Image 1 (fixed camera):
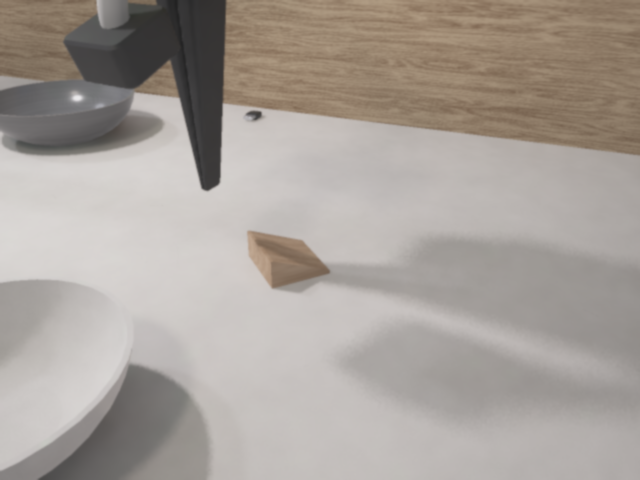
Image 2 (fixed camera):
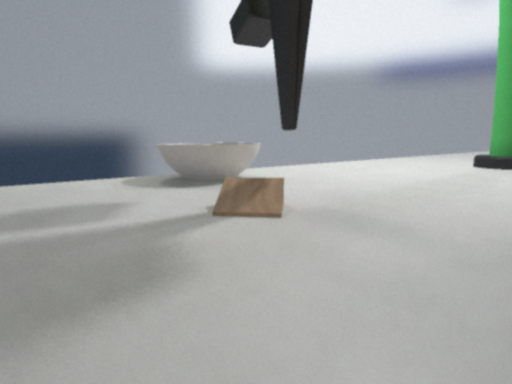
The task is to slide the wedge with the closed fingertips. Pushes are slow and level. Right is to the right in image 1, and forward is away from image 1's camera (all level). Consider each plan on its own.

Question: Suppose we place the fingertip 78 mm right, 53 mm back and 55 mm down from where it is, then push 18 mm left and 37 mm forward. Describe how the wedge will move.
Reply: It slides, and turns counterclockwise by about 15° (seen from above).

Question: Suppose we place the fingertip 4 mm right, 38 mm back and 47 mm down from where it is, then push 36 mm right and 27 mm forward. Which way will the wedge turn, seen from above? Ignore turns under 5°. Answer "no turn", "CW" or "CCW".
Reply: no turn

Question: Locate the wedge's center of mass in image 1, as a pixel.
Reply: (280, 257)

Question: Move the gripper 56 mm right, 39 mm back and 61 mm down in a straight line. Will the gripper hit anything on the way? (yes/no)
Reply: yes

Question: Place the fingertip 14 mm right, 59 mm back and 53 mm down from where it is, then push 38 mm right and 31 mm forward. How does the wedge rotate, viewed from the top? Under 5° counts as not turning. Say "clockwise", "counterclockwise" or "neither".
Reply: counterclockwise

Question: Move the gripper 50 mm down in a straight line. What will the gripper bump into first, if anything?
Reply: Nothing
